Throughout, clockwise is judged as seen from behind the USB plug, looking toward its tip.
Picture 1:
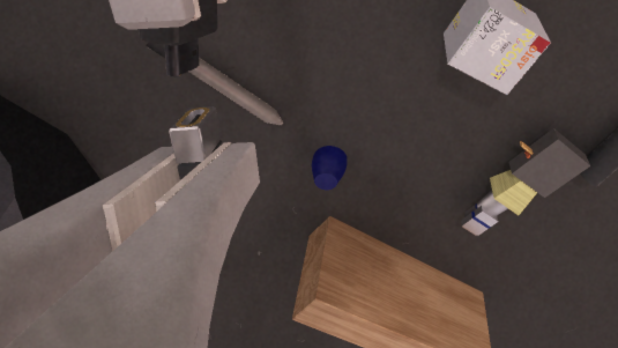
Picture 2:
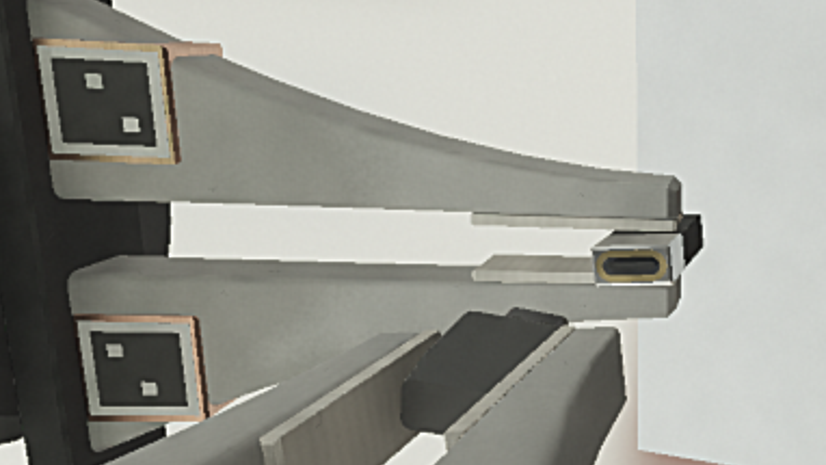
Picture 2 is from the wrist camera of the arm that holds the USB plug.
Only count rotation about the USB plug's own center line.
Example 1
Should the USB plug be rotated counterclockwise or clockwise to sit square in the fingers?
Counterclockwise
